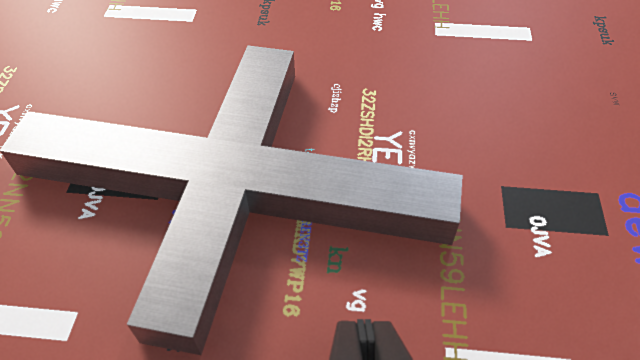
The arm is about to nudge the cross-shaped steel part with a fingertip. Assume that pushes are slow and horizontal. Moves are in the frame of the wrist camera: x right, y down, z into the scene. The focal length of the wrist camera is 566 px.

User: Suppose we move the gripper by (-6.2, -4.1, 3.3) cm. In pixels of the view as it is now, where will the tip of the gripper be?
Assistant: (174, 187)

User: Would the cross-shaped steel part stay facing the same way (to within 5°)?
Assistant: No
